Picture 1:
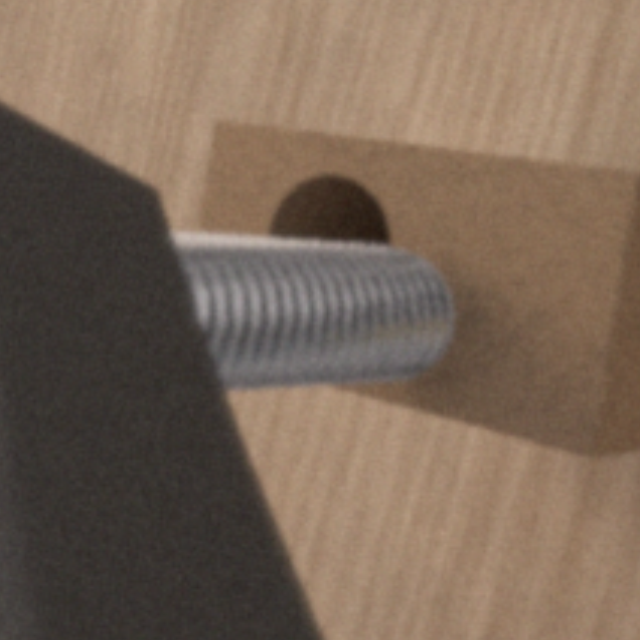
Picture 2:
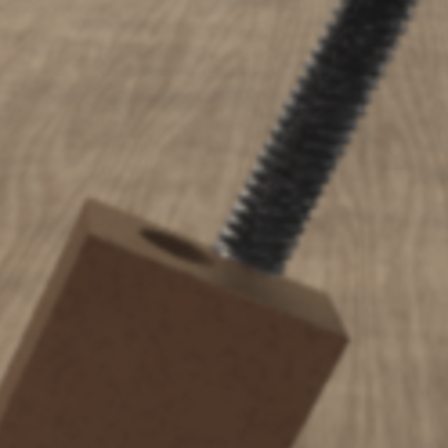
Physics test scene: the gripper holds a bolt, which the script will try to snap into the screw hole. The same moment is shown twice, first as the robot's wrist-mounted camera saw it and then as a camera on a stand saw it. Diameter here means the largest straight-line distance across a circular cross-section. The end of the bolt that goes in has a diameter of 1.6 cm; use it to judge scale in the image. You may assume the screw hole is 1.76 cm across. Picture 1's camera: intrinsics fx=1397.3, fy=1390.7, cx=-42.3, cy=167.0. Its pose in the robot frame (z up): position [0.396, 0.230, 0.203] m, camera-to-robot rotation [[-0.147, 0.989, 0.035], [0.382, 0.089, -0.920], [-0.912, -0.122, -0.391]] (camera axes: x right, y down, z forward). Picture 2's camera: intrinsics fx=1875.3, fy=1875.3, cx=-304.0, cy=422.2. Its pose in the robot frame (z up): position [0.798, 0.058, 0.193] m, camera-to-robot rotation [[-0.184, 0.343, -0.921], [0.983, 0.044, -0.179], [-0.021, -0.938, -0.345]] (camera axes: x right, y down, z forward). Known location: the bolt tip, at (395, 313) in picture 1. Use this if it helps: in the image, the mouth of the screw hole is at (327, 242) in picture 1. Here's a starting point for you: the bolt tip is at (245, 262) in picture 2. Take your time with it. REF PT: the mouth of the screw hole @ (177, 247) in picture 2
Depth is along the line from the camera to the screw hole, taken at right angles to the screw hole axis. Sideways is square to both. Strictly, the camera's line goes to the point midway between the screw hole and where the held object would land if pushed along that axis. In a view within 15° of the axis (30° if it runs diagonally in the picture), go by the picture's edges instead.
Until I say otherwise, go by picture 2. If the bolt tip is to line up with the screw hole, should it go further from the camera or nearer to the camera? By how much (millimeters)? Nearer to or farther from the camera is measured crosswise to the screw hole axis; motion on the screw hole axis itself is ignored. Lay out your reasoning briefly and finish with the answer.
Picture 2: tip at (245, 262), screw hole at (177, 247)
Picture 1: tip at (395, 313), screw hole at (327, 242)
Let g be the gap along the axis, d the offset away from picture 2's camera, and s the offset to the right in picture 2
s ≈ 13.7 mm
In picture 2 it looks 2.8 mm out along the axis: 0.98 g + 0.21 d = 2.8
In picture 1 it looks 7.8 mm across the axis (down is positive): -0.96 d + 0.27 s = 7.8
Solving: g = 3.8 mm, d = -4.3 mm
=> 4.3 mm further
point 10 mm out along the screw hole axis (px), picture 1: (284, 239)
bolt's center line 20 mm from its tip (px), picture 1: (305, 313)
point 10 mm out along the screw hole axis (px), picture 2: (199, 204)
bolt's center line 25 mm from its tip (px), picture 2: (302, 151)
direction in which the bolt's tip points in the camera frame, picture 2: [-0.34, 0.86, 0.39]
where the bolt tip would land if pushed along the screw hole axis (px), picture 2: (237, 279)
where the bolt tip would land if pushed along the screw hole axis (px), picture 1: (411, 313)
